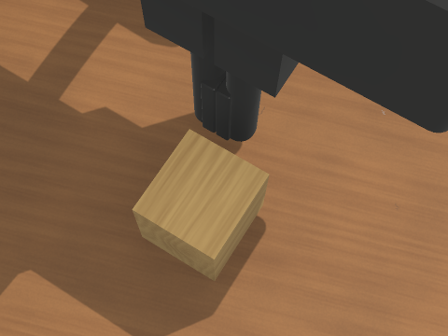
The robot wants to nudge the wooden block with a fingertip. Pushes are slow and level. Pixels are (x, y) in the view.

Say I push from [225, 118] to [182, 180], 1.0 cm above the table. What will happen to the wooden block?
It slides, and turns counterclockwise by about 25° (seen from above).
